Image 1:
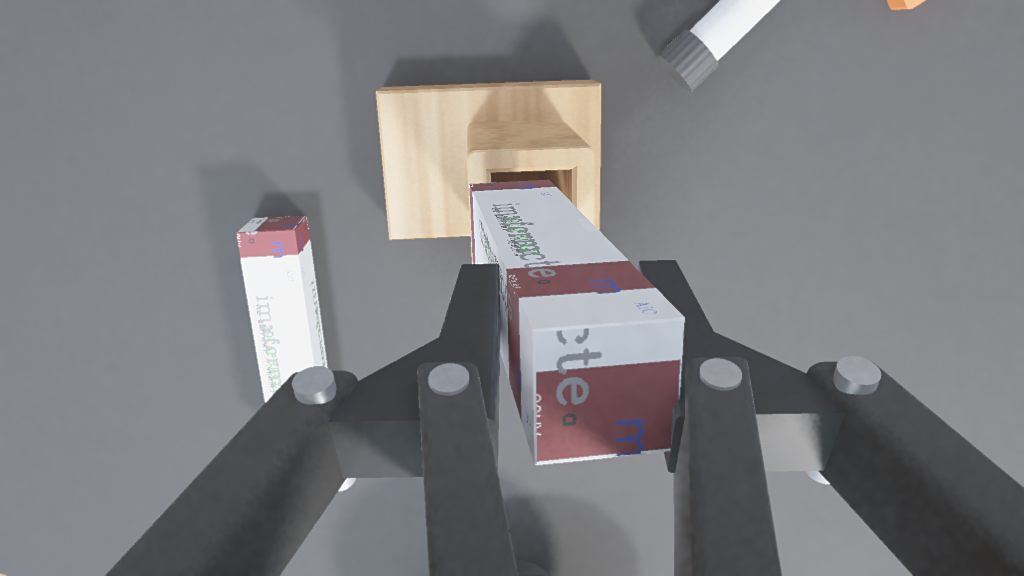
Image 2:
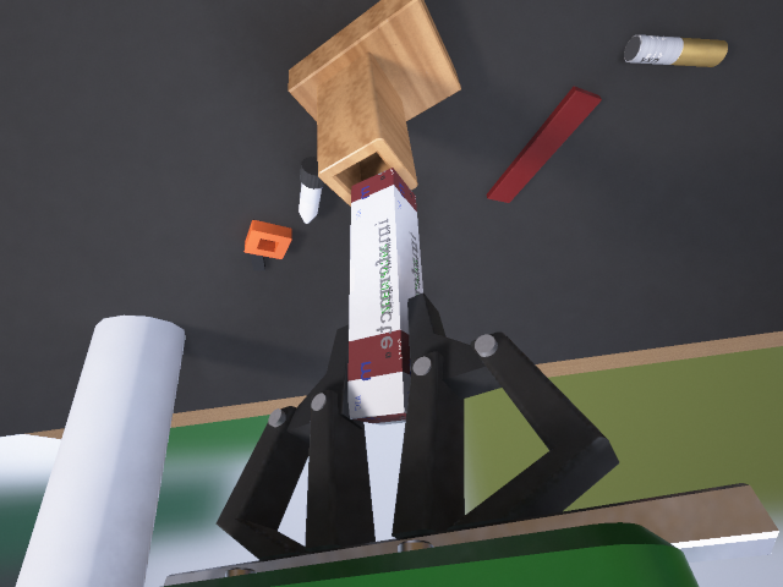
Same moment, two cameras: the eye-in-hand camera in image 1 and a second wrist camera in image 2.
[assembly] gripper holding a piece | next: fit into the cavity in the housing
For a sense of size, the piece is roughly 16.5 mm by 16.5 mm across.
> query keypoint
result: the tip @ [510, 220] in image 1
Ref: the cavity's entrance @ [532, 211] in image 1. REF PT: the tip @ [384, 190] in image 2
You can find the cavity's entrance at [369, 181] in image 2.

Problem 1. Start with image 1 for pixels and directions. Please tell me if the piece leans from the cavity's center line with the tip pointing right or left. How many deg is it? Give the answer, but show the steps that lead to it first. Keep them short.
Tip at [510, 220]
50 mm back along its center line: [558, 305]
If it were straight, that would be at [529, 307]
The difference has a component of 28.9 px right
At about 6.91 px/mm, that's 28.9 / 6.91 = 4.2 mm
Its rear end leans asin(4.2 / 50) = 5° that way, so its tip points left
=> left, 5°
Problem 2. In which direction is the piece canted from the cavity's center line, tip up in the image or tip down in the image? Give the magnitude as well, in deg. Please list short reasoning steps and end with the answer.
Tip at [510, 220]
50 mm back along its center line: [558, 305]
If it were straight, that would be at [529, 307]
The difference has a component of 0.9 px up in the image
At about 6.47 px/mm, that's 0.9 / 6.47 = 0.1 mm
Its rear end leans asin(0.1 / 50) = 0° that way
=> 0°
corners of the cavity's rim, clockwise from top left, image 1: [490, 173], [572, 169], [572, 248], [493, 252]
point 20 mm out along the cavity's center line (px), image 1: [541, 236]
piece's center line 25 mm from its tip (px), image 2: [386, 250]
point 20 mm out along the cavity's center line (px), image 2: [374, 223]
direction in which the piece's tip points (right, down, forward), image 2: [-0.03, -0.90, 0.44]
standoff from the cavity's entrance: 7.7 mm
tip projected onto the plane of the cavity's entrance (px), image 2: [382, 174]
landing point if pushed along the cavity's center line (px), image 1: [508, 211]
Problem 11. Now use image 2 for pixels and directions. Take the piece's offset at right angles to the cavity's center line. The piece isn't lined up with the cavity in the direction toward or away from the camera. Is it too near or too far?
Too near
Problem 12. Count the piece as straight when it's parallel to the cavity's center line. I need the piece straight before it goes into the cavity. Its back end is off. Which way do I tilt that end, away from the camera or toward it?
Toward the camera.
